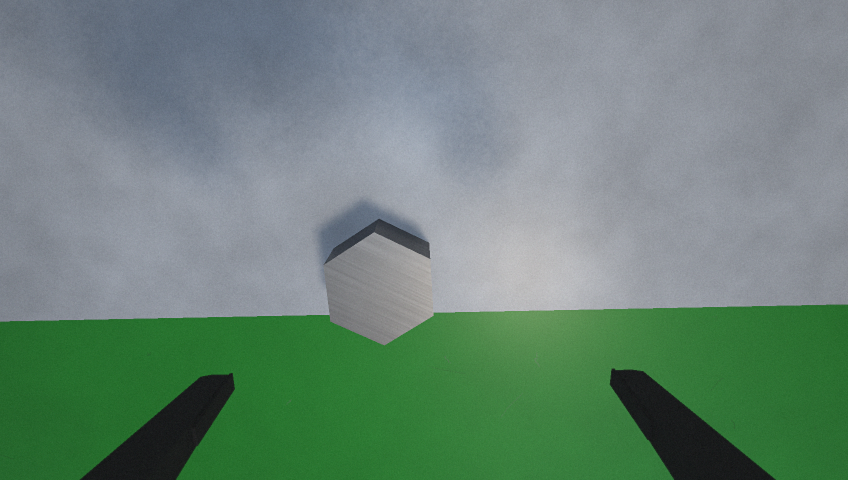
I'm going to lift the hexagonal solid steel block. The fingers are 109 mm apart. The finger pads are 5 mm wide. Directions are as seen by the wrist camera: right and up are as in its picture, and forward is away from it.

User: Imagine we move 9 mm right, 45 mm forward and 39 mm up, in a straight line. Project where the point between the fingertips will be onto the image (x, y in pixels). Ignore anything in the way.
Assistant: [447, 244]

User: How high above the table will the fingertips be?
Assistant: 57 mm

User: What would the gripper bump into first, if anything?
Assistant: Nothing

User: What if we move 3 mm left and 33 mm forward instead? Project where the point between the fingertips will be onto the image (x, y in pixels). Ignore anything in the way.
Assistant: [413, 351]

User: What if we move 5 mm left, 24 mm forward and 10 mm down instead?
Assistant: [407, 387]

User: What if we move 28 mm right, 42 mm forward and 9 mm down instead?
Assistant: [497, 369]
